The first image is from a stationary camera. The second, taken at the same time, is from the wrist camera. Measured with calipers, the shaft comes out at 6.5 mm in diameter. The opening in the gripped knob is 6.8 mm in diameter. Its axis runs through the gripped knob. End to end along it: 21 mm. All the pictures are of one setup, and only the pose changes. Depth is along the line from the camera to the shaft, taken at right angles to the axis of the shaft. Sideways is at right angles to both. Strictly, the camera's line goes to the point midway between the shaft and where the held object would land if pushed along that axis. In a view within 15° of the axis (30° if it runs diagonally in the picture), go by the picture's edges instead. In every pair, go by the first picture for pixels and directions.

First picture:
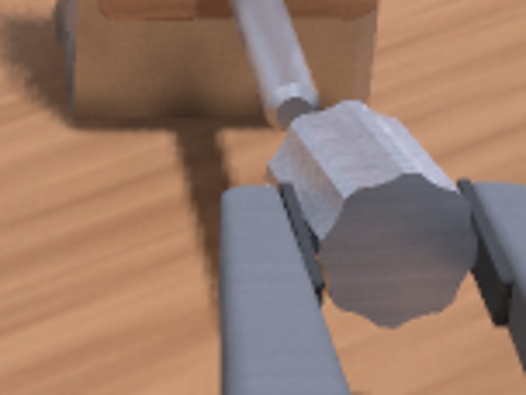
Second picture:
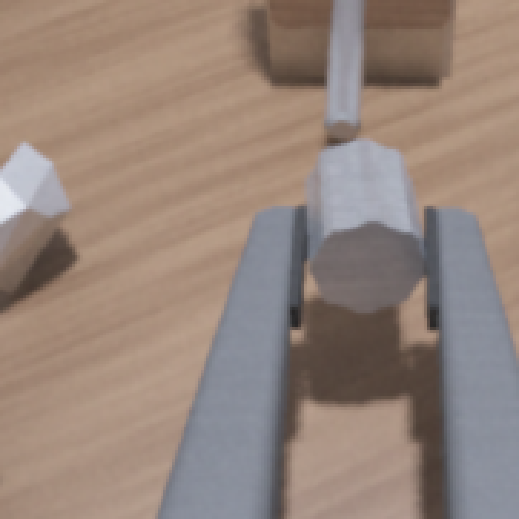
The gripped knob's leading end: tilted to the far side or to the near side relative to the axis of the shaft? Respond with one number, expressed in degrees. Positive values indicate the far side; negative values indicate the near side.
7
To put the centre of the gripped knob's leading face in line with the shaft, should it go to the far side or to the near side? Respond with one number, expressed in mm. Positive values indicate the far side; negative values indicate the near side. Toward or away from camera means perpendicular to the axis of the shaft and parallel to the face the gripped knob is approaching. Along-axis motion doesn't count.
-1.6
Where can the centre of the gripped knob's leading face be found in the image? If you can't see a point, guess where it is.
(340, 172)
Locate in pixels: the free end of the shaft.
(294, 113)
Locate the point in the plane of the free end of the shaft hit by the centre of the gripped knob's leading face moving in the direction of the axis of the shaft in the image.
(320, 116)
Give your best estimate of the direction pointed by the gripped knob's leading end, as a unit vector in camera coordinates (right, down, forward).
[-0.17, -0.28, 0.94]

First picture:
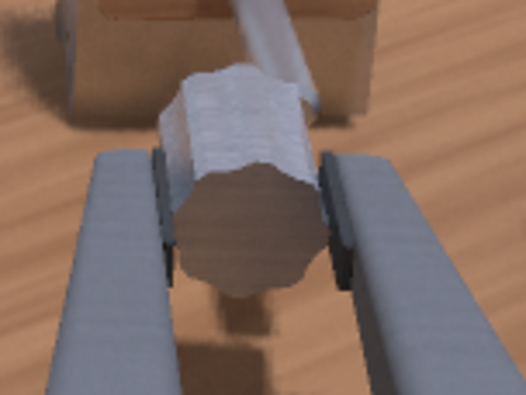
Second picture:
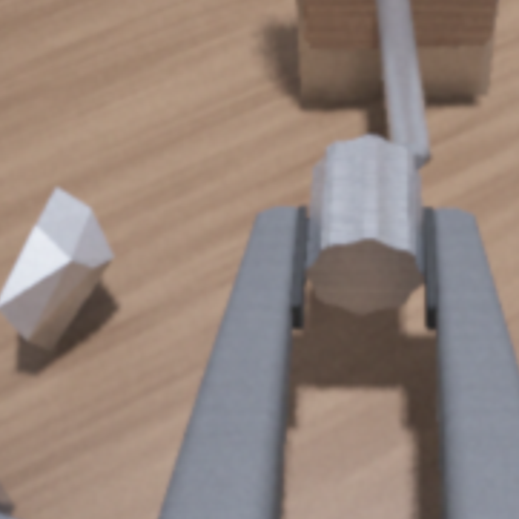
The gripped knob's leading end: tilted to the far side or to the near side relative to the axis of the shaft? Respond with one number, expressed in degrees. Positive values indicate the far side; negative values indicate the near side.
1
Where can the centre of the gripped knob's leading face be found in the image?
(232, 128)
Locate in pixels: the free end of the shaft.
(294, 113)
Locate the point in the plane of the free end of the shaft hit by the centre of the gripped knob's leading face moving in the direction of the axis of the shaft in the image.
(231, 124)
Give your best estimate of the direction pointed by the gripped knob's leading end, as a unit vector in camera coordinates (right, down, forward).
[-0.01, -0.44, 0.90]

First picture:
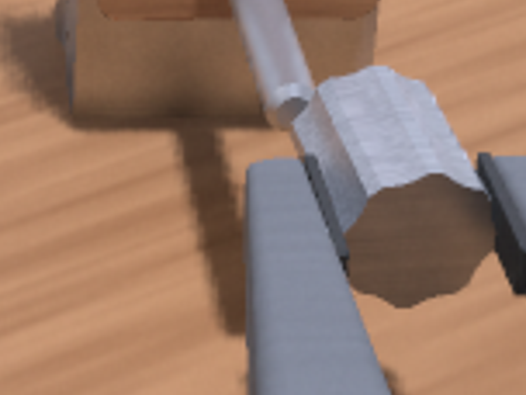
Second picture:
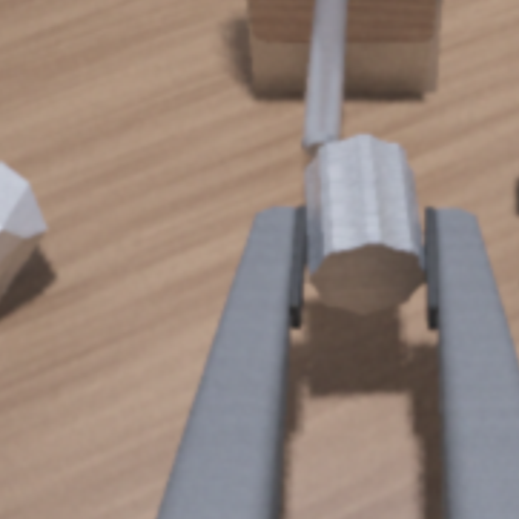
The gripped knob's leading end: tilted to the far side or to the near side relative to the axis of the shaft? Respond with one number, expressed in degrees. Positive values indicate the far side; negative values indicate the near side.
-4
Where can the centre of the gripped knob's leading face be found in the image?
(363, 129)
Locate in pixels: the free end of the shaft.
(294, 113)
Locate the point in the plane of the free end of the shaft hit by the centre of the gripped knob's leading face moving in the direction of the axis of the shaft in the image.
(351, 99)
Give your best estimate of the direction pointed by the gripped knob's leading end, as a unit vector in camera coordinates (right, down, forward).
[-0.16, -0.48, 0.86]

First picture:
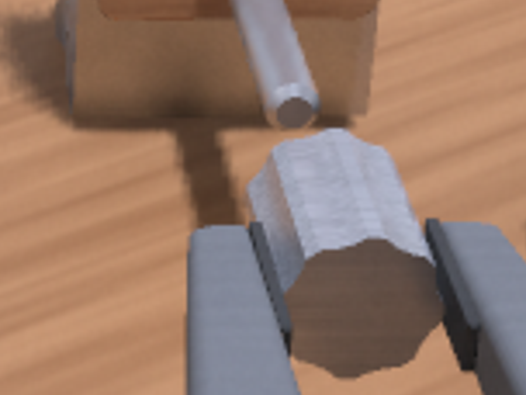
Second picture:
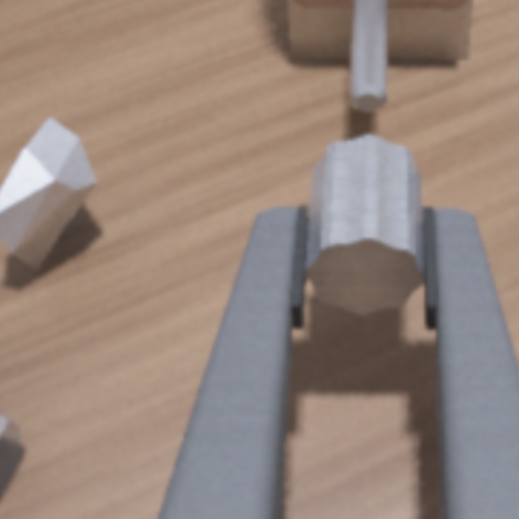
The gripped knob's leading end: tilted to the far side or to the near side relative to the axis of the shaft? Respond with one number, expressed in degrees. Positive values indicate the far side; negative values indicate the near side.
0
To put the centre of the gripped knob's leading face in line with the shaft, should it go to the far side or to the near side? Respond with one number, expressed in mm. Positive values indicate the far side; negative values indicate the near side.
-0.1
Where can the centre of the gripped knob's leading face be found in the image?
(322, 195)
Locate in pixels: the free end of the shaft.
(294, 113)
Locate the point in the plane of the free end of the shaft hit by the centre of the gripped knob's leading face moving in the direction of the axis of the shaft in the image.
(294, 114)
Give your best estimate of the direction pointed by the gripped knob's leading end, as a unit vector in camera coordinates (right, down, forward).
[-0.08, -0.44, 0.89]
